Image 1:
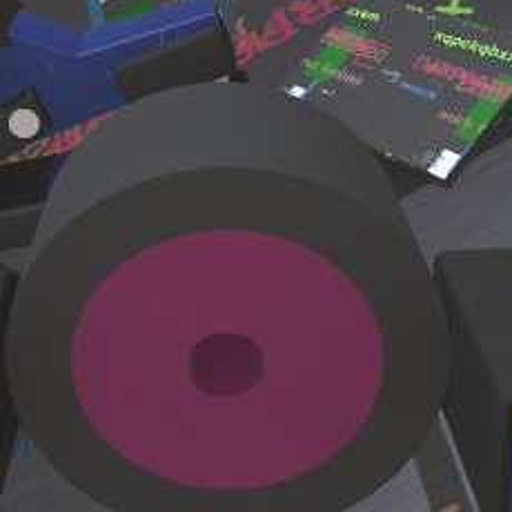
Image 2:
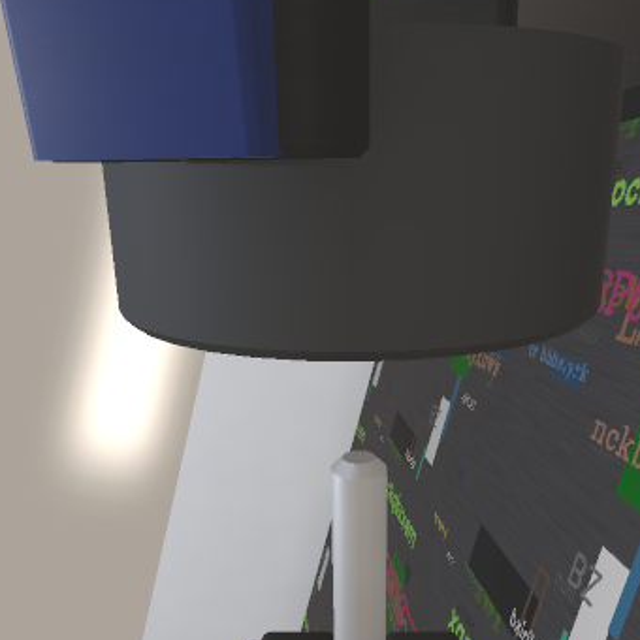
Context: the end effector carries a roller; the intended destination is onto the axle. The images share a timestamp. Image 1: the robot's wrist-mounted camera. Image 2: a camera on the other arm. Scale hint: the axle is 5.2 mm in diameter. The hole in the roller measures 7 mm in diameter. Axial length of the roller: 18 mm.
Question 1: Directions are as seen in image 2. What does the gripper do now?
It's lined up and straight, so guide it straight on.
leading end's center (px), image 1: (220, 244)
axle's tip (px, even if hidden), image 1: (217, 177)
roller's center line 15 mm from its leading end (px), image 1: (225, 342)
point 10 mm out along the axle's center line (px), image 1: (219, 222)
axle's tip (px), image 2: (358, 456)
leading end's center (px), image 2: (357, 302)
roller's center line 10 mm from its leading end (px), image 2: (356, 179)
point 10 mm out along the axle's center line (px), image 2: (357, 351)
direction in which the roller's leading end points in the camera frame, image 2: [0.02, 0.95, 0.32]
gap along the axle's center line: 14.3 mm
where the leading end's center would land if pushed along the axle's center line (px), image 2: (358, 456)
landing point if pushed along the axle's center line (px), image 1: (217, 177)
